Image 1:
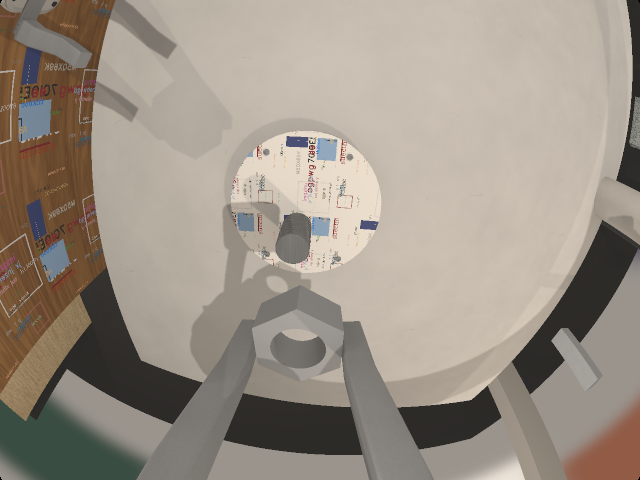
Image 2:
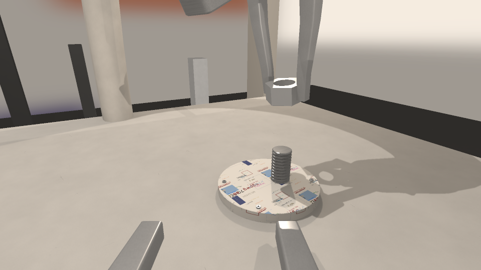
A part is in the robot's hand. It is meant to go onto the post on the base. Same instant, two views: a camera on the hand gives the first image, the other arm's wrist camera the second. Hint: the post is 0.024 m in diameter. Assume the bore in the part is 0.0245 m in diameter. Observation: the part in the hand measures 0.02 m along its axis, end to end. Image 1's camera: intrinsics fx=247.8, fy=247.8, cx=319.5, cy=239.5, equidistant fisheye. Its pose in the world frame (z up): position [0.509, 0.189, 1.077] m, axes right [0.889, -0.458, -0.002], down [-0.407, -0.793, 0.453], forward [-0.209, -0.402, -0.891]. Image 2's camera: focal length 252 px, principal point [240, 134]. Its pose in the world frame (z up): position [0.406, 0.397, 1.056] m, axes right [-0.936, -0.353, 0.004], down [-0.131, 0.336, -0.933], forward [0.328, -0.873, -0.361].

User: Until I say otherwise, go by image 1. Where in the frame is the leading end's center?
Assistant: [300, 322]
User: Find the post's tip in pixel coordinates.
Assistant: [292, 250]
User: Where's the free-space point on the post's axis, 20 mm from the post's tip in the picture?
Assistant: [288, 266]
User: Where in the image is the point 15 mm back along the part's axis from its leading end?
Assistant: [298, 342]
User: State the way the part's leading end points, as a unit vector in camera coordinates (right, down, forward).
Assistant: [0.00, -0.31, 0.95]
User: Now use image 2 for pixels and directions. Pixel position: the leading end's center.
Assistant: [284, 99]
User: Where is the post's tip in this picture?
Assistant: [282, 149]
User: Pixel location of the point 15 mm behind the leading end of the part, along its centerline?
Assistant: [284, 87]
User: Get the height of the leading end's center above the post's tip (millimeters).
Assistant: 56.3
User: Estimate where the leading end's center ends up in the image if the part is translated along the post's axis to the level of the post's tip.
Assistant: [281, 144]
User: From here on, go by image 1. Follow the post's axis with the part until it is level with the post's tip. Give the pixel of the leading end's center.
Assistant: [306, 263]
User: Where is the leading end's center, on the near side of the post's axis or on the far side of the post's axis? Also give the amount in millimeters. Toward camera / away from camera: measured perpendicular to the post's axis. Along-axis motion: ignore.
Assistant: 8.9 mm to the far side
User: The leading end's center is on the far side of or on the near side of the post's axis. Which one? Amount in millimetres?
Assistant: 8.9 mm to the far side
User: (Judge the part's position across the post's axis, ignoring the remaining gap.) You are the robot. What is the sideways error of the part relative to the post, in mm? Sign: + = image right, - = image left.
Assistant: +10.8 mm
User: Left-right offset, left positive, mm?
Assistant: -10.8 mm
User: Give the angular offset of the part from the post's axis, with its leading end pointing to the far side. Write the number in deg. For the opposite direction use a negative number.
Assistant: 9
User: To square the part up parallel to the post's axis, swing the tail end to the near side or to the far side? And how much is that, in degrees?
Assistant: 9° to the far side
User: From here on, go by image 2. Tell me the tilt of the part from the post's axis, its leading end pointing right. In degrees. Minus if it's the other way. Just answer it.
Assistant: 6
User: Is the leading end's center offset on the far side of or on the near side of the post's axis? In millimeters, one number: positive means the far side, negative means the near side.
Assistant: 14.0
